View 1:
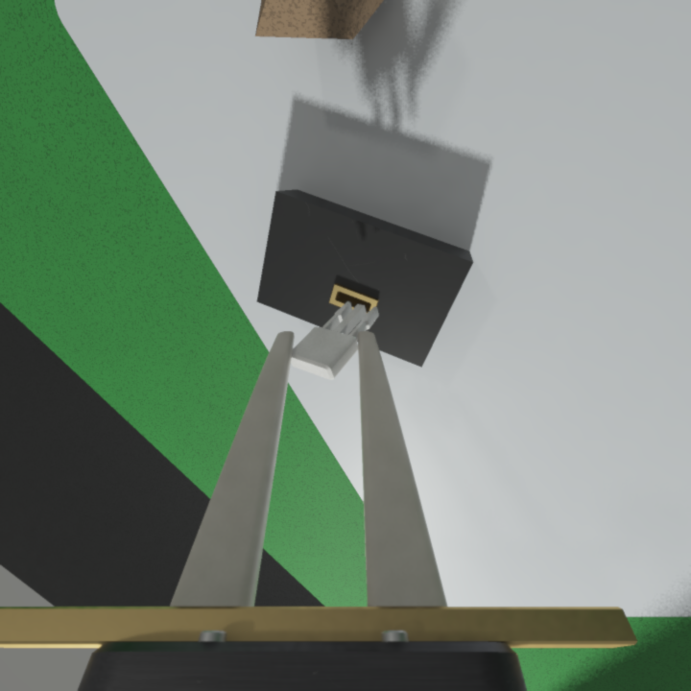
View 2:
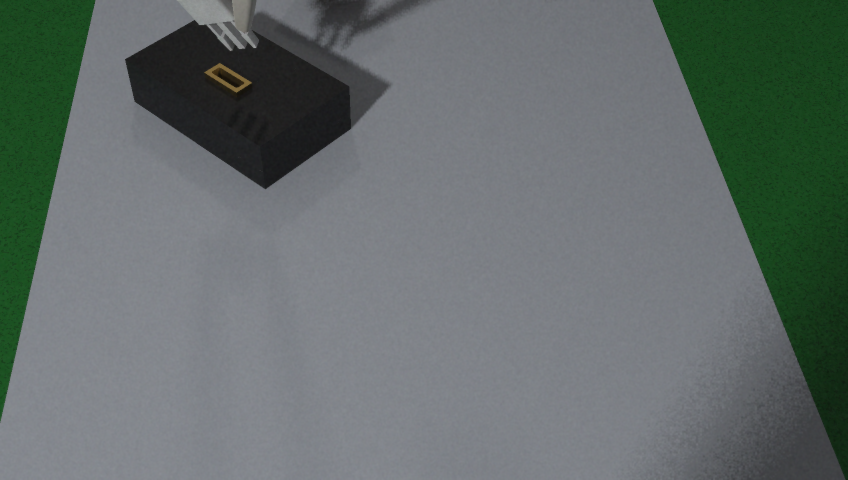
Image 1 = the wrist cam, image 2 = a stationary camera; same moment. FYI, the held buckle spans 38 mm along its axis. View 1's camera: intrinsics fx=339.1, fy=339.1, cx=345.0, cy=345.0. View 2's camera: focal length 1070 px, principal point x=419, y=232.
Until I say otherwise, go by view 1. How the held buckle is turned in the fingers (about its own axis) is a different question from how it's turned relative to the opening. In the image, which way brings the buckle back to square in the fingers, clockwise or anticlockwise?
clockwise
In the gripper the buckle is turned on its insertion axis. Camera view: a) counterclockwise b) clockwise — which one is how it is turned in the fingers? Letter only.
a
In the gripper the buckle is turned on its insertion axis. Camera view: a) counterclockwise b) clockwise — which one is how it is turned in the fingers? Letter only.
a
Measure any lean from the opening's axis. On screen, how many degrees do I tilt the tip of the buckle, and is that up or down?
19°, down
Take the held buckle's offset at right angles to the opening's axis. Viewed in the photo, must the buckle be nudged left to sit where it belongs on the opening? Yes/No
Yes
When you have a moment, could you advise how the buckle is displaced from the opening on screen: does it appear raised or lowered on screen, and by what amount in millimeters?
Raised, 4 mm
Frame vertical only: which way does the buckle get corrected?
Toward the bottom
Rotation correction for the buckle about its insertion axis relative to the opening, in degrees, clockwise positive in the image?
+23
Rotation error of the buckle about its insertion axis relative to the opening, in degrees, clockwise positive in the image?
-23
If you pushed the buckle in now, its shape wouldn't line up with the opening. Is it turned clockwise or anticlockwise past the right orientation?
It's turned anticlockwise past it.
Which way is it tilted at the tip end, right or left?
right
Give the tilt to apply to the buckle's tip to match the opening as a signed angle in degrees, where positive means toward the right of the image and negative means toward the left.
-20°
